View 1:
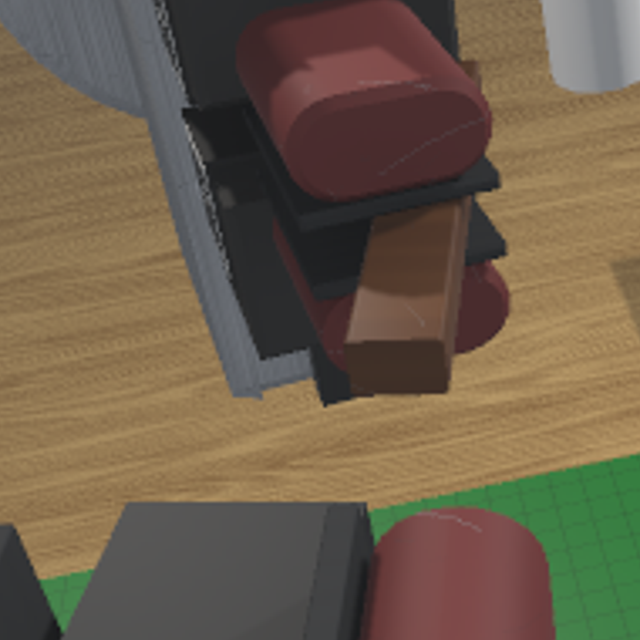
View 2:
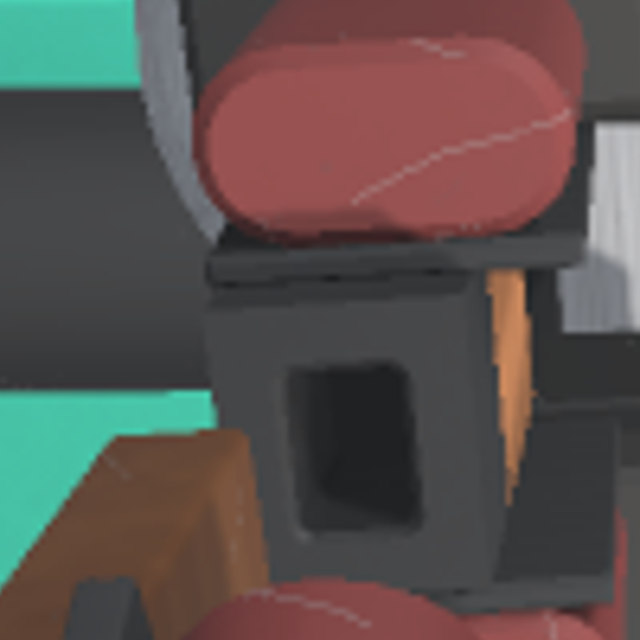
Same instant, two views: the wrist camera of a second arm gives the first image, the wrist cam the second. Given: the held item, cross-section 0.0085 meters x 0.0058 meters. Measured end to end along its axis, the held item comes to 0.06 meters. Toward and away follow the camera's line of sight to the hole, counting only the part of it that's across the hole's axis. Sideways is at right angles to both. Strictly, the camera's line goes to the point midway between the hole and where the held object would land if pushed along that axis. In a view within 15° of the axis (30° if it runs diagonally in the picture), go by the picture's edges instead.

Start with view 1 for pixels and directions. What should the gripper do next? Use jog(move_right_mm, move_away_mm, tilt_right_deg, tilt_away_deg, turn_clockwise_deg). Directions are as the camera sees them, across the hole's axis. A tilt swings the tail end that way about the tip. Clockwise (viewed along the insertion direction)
jog(-4.7, -1.2, 3, -4, 1)

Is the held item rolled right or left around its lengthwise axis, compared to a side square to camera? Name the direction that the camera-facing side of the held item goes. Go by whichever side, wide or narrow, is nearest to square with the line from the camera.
left
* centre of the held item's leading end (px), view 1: [397, 369]
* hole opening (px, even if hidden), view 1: [266, 571]
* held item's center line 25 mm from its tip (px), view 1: [421, 224]
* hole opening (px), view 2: [349, 452]
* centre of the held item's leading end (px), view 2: [191, 526]
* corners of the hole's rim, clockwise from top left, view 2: [280, 374], [400, 366], [416, 528], [298, 536]
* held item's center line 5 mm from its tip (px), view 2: [164, 571]
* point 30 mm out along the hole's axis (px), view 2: [259, 637]
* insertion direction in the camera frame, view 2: [-0.11, -0.25, 0.96]
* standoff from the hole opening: 26 mm
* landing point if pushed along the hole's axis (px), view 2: [283, 382]
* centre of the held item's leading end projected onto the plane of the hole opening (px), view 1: [330, 600]
